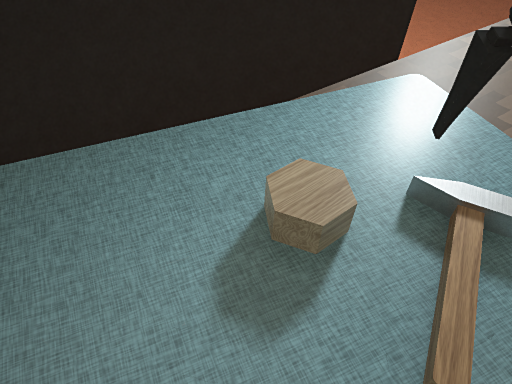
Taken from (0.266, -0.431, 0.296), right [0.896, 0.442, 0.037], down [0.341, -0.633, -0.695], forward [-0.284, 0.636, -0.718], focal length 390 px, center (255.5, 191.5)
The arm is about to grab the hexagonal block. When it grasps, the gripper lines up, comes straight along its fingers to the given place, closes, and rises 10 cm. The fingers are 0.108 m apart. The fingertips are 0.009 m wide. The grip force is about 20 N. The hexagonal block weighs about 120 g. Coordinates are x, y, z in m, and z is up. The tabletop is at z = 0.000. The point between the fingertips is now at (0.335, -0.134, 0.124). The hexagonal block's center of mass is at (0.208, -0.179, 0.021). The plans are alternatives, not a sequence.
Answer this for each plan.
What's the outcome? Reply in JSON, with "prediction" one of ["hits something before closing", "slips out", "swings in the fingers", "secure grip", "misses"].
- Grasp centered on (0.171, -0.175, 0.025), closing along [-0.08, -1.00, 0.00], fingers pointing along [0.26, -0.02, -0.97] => {"prediction": "slips out"}
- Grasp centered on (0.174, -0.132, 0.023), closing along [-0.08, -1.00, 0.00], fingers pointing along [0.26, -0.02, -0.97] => {"prediction": "hits something before closing"}
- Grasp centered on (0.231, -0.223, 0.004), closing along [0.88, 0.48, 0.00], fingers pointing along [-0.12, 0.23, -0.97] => {"prediction": "misses"}
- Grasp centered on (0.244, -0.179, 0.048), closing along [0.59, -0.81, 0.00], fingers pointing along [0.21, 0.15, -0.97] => {"prediction": "misses"}
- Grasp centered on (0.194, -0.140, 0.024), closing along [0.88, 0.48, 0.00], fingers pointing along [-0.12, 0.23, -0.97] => {"prediction": "slips out"}
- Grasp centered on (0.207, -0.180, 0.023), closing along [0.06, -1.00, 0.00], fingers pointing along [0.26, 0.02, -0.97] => {"prediction": "secure grip"}
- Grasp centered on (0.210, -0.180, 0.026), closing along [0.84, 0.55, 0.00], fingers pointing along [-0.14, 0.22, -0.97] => {"prediction": "secure grip"}
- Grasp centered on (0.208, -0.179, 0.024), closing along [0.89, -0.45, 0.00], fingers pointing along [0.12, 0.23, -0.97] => {"prediction": "secure grip"}
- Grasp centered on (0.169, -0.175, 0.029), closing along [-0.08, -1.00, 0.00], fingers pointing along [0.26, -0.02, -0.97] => {"prediction": "slips out"}
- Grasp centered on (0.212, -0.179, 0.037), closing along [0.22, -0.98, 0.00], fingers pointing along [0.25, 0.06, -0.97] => {"prediction": "secure grip"}
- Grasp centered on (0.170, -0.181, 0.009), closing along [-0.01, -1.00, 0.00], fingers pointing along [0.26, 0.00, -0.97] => {"prediction": "slips out"}
